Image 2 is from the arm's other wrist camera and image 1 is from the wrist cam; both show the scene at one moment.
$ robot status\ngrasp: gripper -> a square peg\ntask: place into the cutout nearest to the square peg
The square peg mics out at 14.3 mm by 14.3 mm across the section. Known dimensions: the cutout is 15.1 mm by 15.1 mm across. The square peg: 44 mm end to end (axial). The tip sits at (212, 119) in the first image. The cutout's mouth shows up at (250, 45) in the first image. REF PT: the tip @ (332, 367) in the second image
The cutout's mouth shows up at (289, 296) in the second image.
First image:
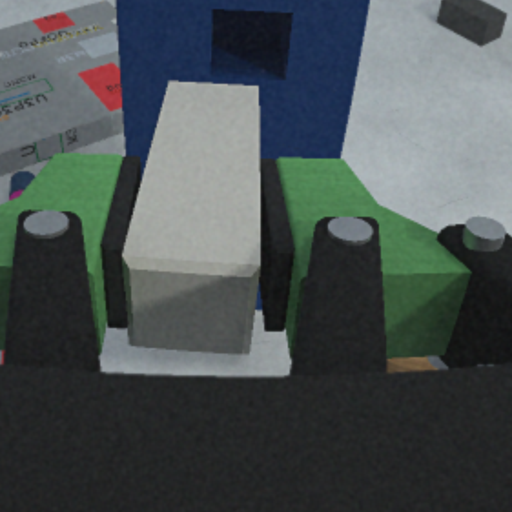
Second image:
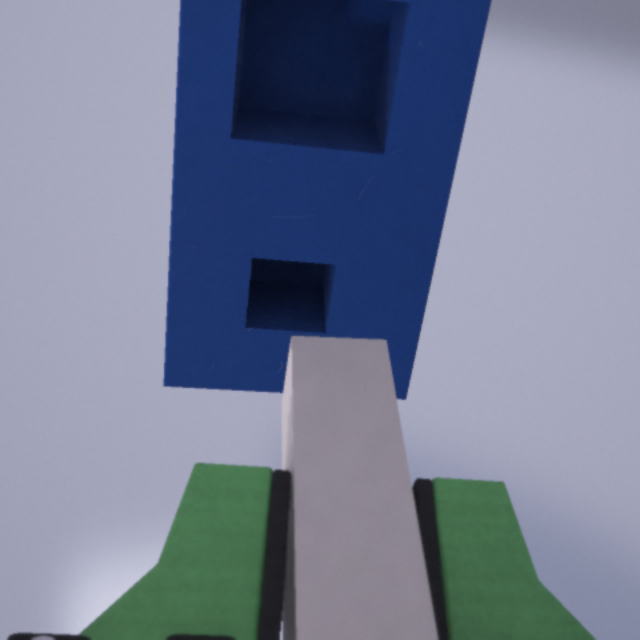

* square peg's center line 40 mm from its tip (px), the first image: (191, 290)
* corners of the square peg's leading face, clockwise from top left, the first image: (175, 84), (252, 88), (247, 154), (175, 149)
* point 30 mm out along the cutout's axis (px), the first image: (255, 142)
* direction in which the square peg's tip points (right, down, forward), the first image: [0.07, -0.53, 0.84]
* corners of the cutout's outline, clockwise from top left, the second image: (251, 257), (336, 264), (325, 333), (245, 327)
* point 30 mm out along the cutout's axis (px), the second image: (287, 415)
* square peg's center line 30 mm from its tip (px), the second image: (348, 557)
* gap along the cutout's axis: 21.6 mm
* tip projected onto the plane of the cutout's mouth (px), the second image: (327, 289)
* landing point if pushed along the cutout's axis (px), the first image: (215, 54)
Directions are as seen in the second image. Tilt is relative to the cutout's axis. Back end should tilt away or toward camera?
toward
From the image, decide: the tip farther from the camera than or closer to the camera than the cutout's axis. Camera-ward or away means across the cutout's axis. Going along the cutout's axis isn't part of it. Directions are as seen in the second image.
closer
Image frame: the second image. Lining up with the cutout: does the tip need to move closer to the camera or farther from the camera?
farther
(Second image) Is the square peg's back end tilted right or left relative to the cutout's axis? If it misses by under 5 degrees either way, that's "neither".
neither
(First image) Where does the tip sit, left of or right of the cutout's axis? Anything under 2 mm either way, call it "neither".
left
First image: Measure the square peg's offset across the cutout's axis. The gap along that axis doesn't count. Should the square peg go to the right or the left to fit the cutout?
It should go to the right.
